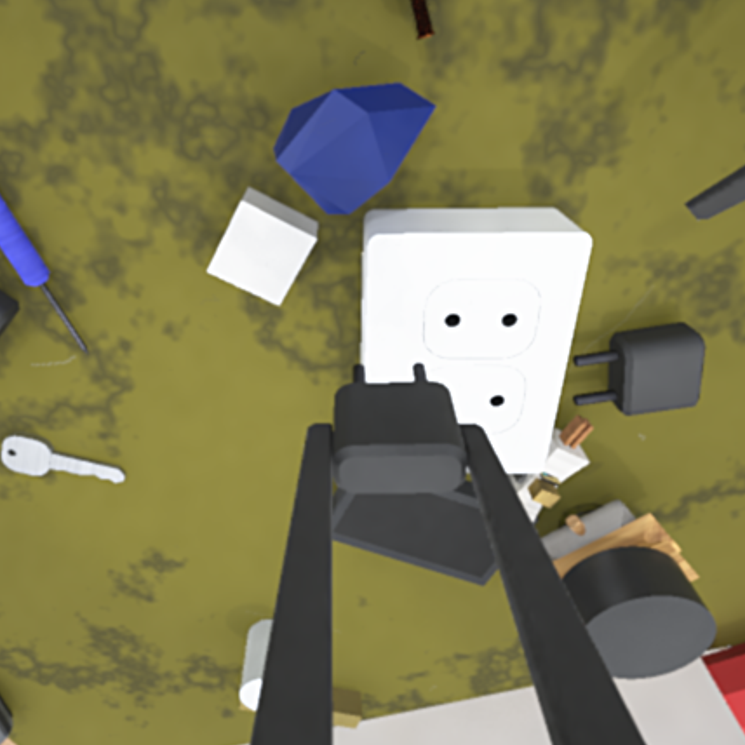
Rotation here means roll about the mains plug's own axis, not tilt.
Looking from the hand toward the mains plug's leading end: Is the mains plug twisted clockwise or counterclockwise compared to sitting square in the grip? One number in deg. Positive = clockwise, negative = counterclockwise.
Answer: -3
